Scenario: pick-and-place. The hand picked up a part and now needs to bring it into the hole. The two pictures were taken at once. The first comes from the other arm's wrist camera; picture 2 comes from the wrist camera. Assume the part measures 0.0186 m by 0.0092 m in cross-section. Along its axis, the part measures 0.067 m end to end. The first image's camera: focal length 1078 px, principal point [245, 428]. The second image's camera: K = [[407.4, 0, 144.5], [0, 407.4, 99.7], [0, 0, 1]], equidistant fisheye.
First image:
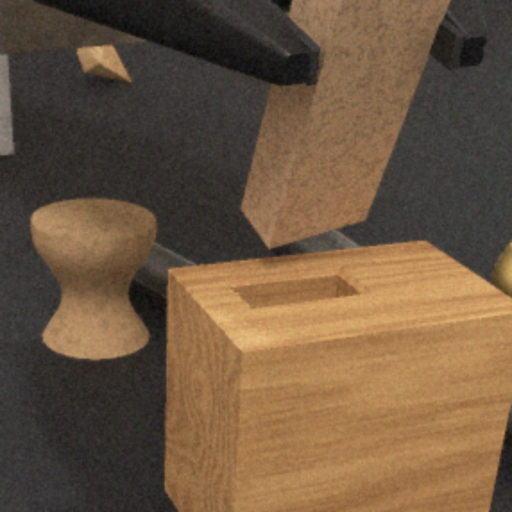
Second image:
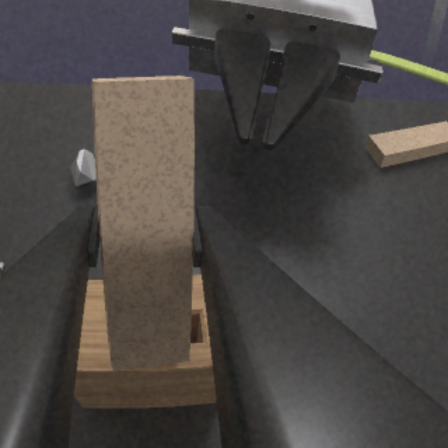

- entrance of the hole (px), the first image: [298, 286]
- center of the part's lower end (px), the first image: [303, 214]
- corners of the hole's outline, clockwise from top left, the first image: [230, 281], [338, 268], [366, 291], [254, 305]
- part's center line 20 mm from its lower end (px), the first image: [334, 116]
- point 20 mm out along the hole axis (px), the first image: [308, 159]
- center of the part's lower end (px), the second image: [148, 355]
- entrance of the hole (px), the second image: [167, 329]
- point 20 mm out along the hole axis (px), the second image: [166, 295]
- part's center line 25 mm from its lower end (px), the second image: [145, 272]
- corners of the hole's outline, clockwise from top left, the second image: [133, 316], [200, 312], [203, 341], [133, 345]
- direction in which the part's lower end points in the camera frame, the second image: [0.02, 0.99, 0.12]
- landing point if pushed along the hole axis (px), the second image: [149, 364]
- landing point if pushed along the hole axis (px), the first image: [300, 258]

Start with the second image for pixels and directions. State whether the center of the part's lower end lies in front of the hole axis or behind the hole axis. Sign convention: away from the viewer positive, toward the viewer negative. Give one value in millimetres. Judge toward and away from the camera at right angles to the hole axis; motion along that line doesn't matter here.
-10

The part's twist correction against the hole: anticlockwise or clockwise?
The twist correction is clockwise.

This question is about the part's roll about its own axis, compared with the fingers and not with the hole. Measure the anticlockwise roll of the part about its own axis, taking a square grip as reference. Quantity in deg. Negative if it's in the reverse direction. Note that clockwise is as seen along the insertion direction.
+10

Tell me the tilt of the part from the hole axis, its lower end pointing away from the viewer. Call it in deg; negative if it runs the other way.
-26

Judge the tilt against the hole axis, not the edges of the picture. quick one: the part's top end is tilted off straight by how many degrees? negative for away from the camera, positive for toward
-26°

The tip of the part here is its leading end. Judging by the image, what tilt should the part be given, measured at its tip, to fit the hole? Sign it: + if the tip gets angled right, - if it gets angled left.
3°

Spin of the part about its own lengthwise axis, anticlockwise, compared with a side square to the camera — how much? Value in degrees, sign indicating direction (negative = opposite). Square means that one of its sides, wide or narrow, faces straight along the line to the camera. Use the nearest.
+10
